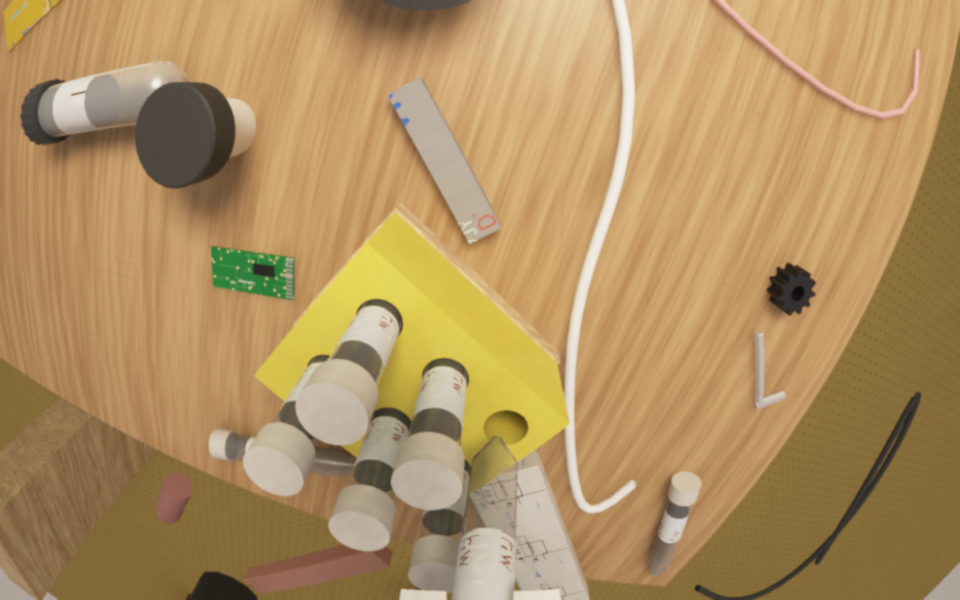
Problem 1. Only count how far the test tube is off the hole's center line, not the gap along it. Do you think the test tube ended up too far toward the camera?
Yes
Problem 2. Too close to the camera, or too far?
Too close.
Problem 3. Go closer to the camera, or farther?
Farther.
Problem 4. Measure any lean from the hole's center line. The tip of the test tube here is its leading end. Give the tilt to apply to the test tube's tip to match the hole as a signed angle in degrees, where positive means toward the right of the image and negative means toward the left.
-3°
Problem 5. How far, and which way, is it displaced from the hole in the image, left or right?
3 mm left
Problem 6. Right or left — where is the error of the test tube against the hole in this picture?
Left
